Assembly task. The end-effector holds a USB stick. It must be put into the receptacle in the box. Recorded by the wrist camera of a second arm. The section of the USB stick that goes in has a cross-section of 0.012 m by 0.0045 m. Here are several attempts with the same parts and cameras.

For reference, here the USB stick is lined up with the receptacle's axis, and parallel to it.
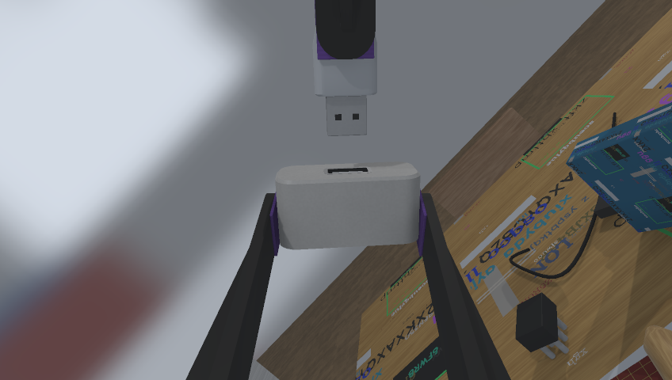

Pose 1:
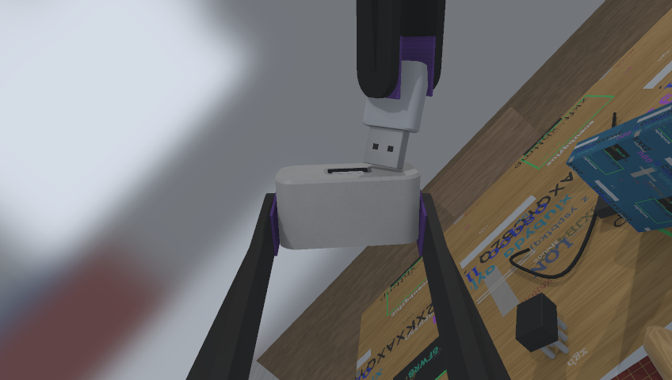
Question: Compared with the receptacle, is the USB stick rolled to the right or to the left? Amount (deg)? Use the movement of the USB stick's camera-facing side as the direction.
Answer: 38 degrees left
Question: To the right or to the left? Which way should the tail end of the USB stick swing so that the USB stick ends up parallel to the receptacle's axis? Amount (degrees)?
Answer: 11 degrees left
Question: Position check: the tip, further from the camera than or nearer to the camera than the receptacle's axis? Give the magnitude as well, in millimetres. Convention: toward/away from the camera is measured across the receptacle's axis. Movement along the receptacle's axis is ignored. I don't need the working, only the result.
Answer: 1 mm further
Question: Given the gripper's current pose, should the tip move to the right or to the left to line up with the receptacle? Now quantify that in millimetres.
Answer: 11 mm left
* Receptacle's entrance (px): [347, 170]
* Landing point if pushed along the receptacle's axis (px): [382, 169]

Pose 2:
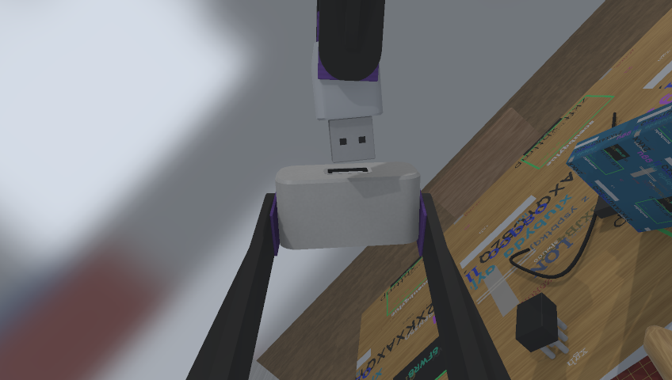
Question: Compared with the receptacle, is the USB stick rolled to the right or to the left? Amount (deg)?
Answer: 2 degrees right
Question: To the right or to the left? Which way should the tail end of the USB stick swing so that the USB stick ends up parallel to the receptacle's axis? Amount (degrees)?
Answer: 4 degrees right
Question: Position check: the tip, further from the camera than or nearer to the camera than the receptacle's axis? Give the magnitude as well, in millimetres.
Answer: 13 mm nearer
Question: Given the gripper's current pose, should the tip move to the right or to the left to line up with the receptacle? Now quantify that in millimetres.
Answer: 2 mm left
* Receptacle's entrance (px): [347, 170]
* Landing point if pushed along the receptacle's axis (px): [353, 181]

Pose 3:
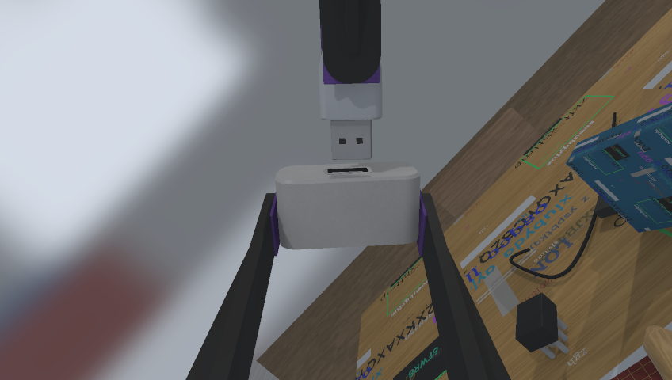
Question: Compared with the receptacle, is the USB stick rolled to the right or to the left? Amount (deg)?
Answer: 14 degrees left
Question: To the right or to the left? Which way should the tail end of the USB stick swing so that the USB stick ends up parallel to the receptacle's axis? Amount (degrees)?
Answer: 0 degrees
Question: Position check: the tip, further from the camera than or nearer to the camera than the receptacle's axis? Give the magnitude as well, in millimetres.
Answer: 2 mm nearer
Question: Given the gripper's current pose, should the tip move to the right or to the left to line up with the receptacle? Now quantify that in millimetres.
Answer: 2 mm left
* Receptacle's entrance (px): [347, 170]
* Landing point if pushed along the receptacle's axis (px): [352, 172]

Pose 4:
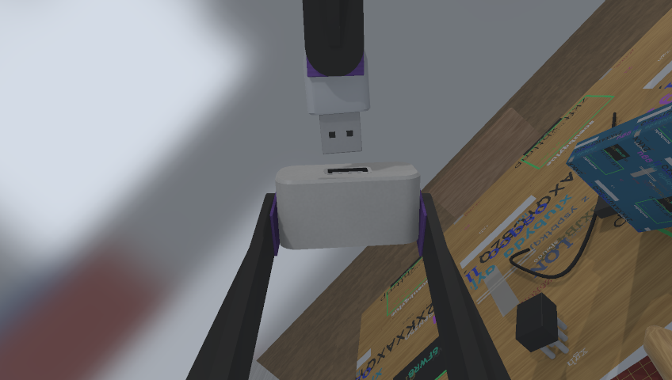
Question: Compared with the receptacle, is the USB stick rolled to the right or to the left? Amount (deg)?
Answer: 3 degrees left
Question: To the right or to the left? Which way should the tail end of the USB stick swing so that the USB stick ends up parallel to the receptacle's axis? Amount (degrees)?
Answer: 3 degrees right
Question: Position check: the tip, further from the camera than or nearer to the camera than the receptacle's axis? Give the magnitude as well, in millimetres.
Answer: 2 mm nearer
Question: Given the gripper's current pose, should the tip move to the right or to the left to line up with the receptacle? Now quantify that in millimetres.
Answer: 2 mm right
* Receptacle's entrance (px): [347, 170]
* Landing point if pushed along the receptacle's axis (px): [342, 172]
